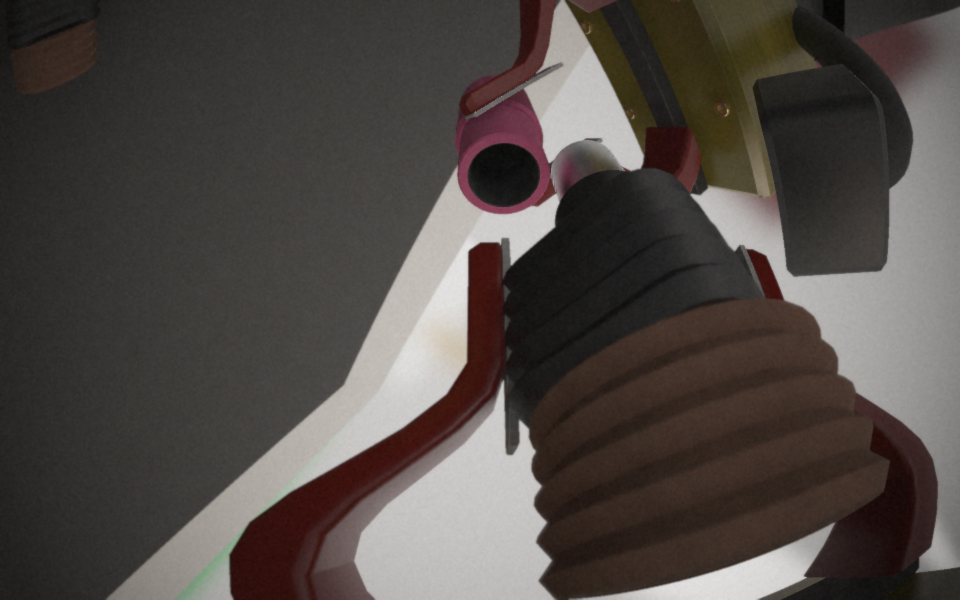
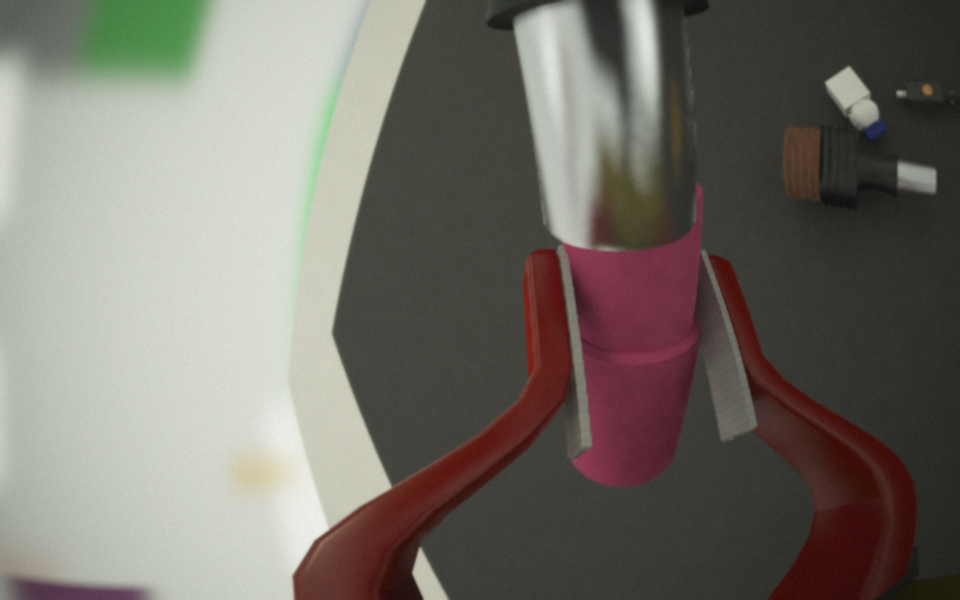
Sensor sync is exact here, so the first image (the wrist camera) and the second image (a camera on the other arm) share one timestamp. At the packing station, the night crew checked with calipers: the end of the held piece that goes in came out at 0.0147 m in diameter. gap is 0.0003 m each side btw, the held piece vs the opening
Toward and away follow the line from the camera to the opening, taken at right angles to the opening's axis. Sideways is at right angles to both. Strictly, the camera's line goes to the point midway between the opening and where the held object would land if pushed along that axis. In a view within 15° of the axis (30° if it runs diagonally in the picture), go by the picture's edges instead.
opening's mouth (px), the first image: (503, 176)
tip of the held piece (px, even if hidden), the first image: (583, 170)
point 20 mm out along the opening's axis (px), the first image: (510, 227)
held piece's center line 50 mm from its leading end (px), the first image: (665, 356)
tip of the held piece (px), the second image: (619, 221)
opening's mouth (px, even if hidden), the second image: (629, 184)
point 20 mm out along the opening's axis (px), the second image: (614, 37)
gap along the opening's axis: 1.0 mm
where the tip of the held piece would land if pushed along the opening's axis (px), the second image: (620, 231)
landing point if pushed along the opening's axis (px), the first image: (582, 168)
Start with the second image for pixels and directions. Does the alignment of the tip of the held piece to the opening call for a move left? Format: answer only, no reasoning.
no
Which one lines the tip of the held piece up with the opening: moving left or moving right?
right
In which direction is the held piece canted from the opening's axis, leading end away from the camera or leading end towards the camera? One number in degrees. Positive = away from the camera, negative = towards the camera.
0.1
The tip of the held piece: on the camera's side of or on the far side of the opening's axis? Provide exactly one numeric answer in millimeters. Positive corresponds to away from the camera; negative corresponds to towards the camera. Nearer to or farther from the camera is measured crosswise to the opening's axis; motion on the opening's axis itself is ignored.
-17.3
